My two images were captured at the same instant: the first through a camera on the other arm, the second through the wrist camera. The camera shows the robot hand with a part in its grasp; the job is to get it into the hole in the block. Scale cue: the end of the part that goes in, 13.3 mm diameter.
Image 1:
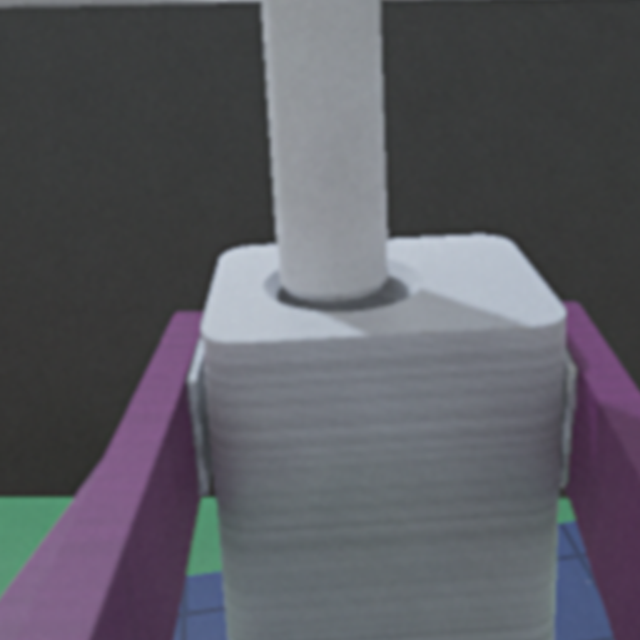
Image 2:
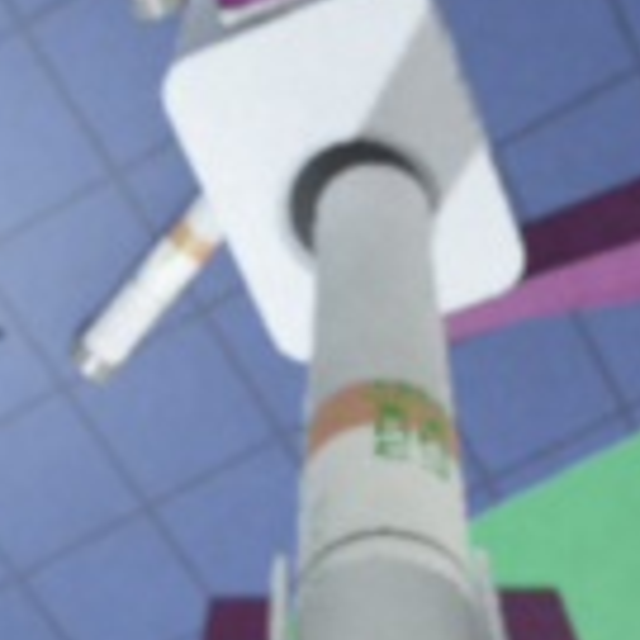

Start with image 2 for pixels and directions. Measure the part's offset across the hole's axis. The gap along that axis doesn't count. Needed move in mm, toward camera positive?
0.6 mm

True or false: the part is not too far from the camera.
False

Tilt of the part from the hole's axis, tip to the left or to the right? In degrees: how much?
right, 1.3°

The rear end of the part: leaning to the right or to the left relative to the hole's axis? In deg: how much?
left, 1.3°

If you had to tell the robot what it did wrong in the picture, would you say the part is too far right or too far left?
I'd say it's too far right.

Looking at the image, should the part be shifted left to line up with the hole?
Yes

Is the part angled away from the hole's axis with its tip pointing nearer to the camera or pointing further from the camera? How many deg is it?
nearer, 0.9°
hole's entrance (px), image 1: (342, 281)
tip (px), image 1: (334, 283)
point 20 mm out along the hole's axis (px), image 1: (336, 123)
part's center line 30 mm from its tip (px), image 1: (322, 36)
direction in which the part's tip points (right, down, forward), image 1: [0.04, 0.97, 0.23]
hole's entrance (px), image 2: (358, 211)
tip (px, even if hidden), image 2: (372, 215)
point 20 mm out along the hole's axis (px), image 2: (362, 275)
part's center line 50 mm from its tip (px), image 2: (378, 416)
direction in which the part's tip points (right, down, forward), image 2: [0.03, -0.49, 0.87]
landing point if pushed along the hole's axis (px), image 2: (372, 214)
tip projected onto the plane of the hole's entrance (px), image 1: (334, 285)
